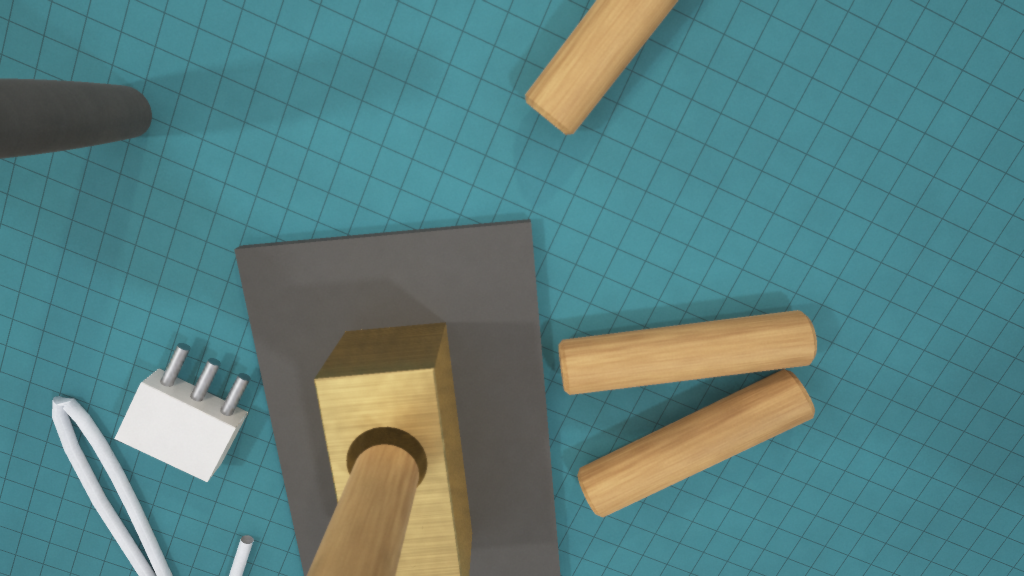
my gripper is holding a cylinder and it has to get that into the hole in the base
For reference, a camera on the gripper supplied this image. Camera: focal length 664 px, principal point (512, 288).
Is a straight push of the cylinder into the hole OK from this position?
Yes. It's lined up and straight, so slide it straight in.
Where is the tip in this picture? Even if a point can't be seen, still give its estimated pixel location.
(387, 470)
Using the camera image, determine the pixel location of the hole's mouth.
(386, 463)
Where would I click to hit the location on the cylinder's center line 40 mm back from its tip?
(359, 555)
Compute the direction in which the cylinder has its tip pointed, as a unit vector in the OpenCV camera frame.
[0.00, -0.27, 0.96]
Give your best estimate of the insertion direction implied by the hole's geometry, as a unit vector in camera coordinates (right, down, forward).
[-0.01, -0.28, 0.96]
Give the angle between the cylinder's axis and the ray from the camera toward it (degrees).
32°
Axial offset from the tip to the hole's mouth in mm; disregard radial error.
3.7 mm
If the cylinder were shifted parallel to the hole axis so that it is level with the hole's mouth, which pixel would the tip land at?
(389, 464)
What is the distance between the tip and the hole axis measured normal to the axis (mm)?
0.9 mm
